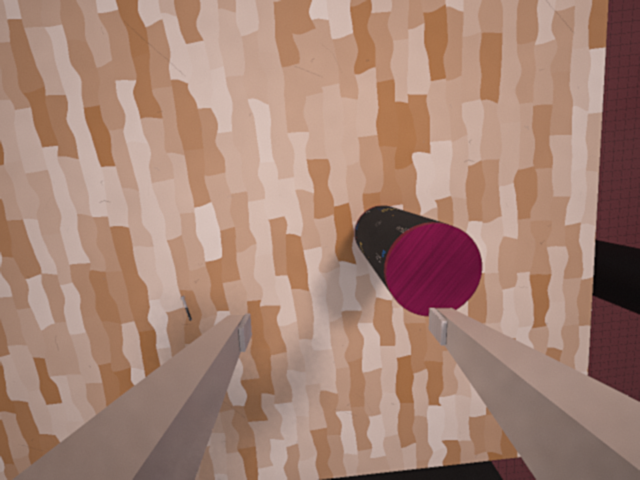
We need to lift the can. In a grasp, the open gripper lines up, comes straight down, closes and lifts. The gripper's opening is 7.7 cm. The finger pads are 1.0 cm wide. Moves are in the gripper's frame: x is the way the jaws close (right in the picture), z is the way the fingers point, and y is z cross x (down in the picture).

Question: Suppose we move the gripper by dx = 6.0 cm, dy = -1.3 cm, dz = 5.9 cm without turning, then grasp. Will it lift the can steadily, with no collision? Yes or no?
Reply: Yes

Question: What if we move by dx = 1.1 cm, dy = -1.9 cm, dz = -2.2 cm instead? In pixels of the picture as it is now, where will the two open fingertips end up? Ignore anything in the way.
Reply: (265, 301) and (482, 294)

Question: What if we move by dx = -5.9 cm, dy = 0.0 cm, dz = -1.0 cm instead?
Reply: (98, 339) and (292, 333)
